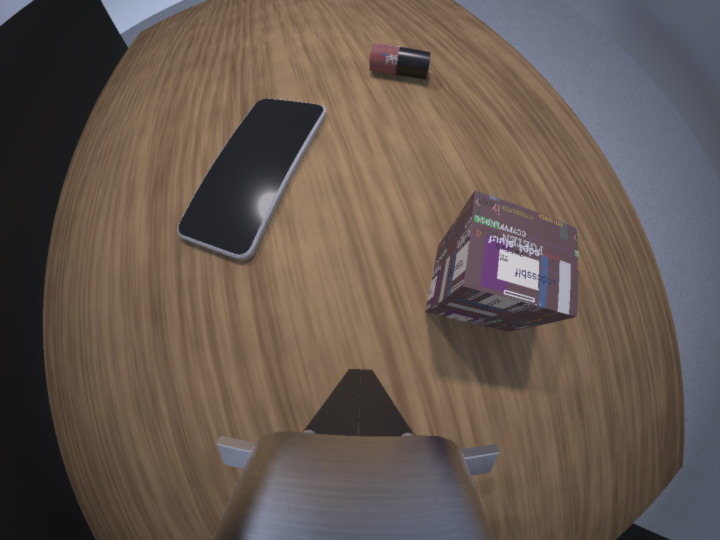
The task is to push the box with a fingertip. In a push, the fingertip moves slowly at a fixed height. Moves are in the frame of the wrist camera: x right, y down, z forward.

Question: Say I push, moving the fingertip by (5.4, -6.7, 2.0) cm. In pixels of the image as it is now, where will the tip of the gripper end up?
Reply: (440, 265)

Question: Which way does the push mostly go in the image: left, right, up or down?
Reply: up

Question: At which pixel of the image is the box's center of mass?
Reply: (497, 274)

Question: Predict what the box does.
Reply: It slides, and turns clockwise by about 15° (seen from above).

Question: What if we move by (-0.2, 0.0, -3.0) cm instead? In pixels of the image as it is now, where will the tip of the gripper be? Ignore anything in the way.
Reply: (356, 393)
